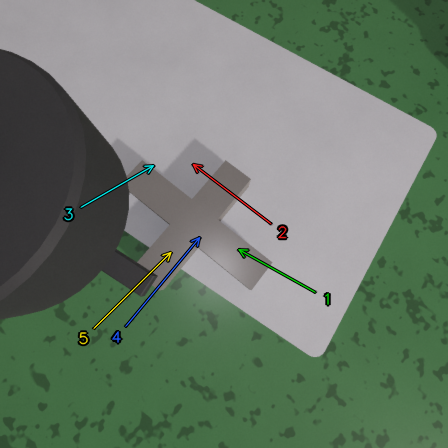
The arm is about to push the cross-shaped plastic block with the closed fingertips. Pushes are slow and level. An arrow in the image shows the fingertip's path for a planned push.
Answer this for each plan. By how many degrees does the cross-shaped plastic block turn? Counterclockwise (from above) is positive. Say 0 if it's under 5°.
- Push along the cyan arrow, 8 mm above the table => -25
